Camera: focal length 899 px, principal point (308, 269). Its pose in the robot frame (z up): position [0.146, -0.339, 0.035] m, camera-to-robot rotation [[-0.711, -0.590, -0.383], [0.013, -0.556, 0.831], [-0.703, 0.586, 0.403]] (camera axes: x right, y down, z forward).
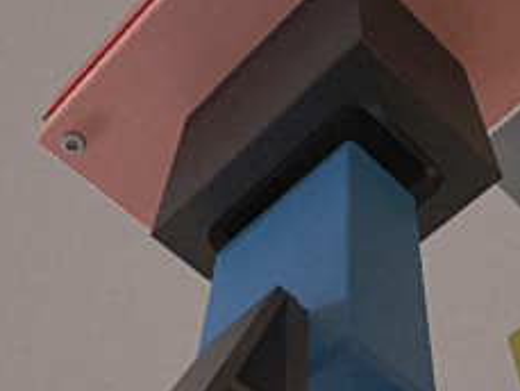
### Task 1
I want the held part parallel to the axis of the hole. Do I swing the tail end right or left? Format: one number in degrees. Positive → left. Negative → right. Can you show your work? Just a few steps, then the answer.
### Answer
Tip at (313, 225)
10 mm back along its center line: (311, 266)
If it were straight, that would be at (313, 263)
The difference has a component of 1.8 px left
At about 7.45 px/mm, that's 1.8 / 7.45 = 0.2 mm
Its tail end leans asin(0.2 / 10) = 1° that way, so its tip points right
Final answer: -1
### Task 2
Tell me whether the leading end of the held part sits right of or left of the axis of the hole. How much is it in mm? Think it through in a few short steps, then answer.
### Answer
Tip at (313, 225), hole at (322, 208)
Gap along the axis ≈ 2.0 mm
Pushed straight in, it lands at (313, 218)
Its miss has a component of 8.6 px left
Scale that way ≈ 6.91 px/mm
Offset = 8.6 / 6.91 = 1.2 mm
Final answer: 1.2 mm left
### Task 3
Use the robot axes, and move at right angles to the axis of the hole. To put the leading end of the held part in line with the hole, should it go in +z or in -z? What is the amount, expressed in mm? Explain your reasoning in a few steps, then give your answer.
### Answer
Move right ≈ 1.2 mm, along [-0.71, 0.00, -0.70]
Move away from the camera ≈ -1.6 mm, along [-0.70, 0.00, 0.71]
z: 1.2 × -0.7 + -1.6 × 0.71 = -2.0 mm
Final answer: 2.0 mm -z
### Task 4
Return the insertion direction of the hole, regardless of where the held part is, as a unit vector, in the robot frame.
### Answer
[0.00, 1.00, 0.00]
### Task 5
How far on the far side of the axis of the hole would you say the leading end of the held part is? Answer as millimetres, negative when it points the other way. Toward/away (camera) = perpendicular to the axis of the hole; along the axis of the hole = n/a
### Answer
1.6
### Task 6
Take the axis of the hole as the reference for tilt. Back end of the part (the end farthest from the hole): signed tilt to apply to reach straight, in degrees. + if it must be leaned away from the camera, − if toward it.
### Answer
-2°
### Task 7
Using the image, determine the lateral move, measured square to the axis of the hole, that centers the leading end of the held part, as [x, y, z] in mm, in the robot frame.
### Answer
[0.2, 0.0, -2.0]
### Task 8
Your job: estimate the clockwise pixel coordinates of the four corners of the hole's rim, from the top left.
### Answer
(216, 237), (359, 107), (433, 178), (290, 297)
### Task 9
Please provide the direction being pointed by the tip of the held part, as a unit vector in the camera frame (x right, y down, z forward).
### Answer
[0.04, -0.59, 0.81]
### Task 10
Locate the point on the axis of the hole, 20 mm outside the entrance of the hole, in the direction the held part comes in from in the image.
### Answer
(322, 288)
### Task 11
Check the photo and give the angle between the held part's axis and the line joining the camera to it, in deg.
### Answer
33
